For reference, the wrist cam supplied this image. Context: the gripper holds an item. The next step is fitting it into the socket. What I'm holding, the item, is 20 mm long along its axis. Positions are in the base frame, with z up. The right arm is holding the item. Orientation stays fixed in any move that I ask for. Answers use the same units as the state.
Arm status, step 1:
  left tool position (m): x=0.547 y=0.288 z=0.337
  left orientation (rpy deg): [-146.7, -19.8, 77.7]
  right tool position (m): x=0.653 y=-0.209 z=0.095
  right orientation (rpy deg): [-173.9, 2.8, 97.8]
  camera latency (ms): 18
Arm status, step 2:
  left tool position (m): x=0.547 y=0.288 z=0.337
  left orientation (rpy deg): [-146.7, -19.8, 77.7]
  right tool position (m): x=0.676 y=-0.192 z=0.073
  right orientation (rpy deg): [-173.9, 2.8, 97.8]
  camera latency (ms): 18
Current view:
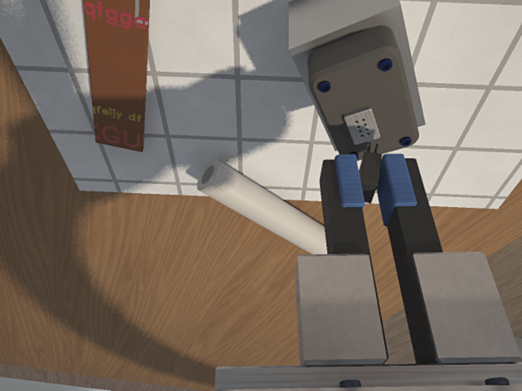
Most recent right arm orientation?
[-173.9, 2.8, 97.8]

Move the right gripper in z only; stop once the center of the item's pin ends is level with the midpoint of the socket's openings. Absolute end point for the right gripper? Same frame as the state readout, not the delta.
x=0.676 y=-0.192 z=0.063

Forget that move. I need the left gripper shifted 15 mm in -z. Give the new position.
x=0.547 y=0.288 z=0.322
